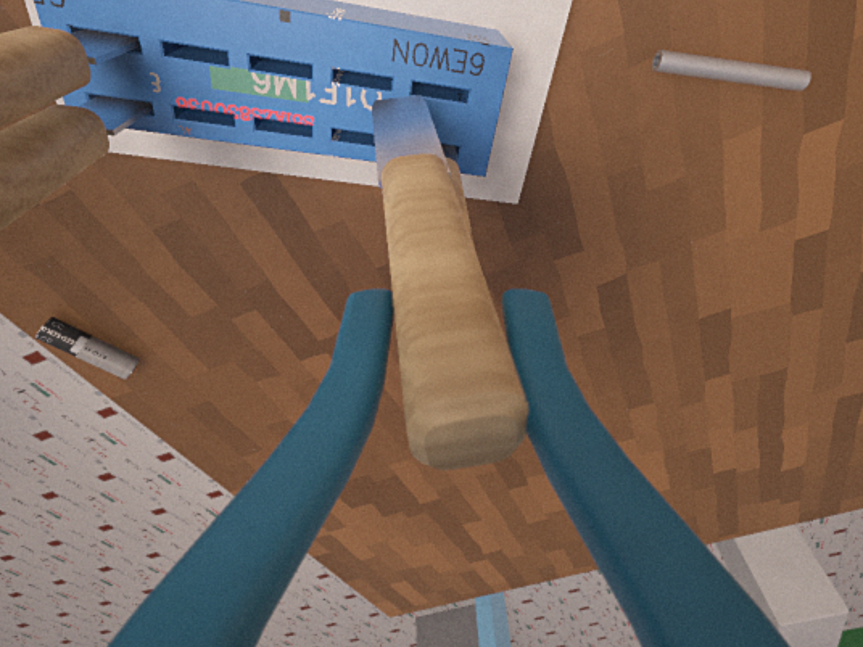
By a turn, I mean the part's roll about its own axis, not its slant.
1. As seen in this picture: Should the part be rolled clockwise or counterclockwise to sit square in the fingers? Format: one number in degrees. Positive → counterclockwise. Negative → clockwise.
-3.8

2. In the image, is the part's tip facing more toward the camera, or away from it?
away
